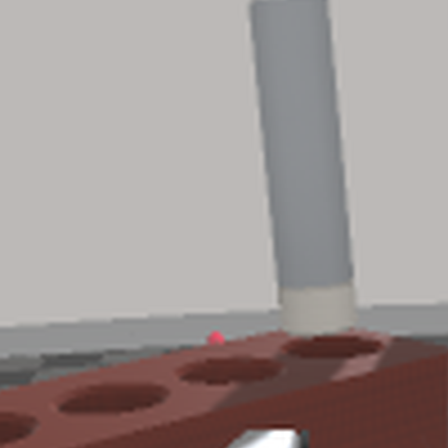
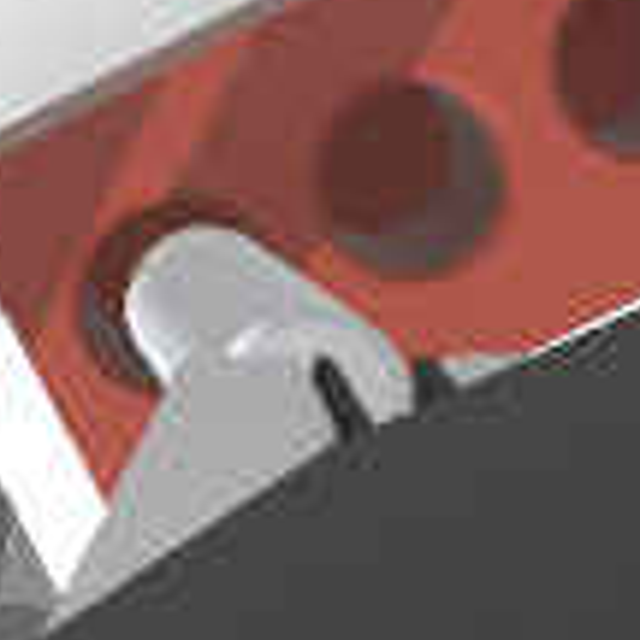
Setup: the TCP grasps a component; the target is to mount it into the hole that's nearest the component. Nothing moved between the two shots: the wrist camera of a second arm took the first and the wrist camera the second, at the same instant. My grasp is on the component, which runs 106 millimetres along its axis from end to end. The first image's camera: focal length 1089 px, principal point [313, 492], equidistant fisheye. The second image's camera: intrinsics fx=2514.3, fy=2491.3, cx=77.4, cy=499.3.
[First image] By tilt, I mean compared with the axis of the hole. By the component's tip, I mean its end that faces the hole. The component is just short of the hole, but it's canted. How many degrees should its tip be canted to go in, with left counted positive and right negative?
+4°
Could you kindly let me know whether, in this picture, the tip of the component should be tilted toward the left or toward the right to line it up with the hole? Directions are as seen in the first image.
The tip should be tilted toward the left.
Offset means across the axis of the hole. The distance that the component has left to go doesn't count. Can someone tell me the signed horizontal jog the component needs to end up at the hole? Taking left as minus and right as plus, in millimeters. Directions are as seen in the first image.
+2.5 mm
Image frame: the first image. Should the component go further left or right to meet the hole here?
right
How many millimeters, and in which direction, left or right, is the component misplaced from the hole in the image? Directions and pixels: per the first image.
2.5 mm, left
